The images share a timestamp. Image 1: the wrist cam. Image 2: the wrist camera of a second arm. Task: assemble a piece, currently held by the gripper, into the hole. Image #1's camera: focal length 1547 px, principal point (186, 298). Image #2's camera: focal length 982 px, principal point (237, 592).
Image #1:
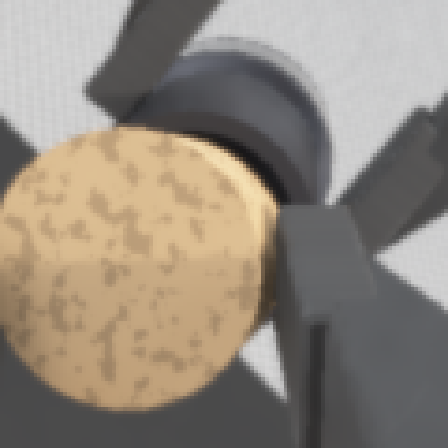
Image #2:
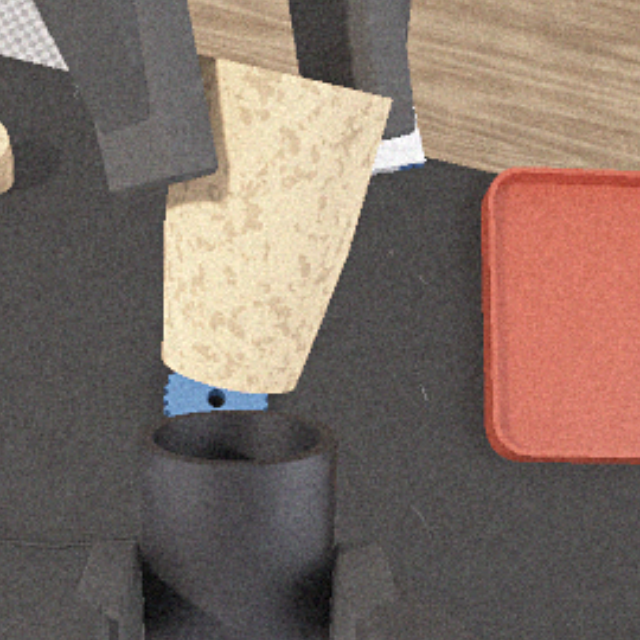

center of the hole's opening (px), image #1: (193, 231)
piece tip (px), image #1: (203, 244)
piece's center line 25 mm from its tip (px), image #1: (134, 265)
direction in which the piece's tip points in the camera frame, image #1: [0.21, -0.10, 0.97]
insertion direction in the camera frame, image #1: [0.09, -0.26, 0.96]
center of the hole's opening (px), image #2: (237, 435)
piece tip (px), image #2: (229, 370)
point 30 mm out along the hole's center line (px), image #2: (237, 142)
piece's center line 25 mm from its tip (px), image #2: (280, 118)
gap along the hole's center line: 7.6 mm
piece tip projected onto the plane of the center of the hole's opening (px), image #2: (229, 439)
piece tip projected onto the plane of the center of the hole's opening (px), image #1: (210, 225)

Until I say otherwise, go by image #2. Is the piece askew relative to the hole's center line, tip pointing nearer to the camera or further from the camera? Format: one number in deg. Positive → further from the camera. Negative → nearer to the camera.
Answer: 3

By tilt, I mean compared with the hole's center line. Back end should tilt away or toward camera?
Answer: away

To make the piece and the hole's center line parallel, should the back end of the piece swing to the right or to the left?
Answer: left

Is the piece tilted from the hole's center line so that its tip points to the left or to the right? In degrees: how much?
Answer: left, 12 deg

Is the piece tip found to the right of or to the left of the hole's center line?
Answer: left

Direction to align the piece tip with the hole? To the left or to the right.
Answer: right

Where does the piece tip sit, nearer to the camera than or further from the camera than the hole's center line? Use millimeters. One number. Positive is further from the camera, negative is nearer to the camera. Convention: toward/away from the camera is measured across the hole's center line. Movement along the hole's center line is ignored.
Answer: -1.5
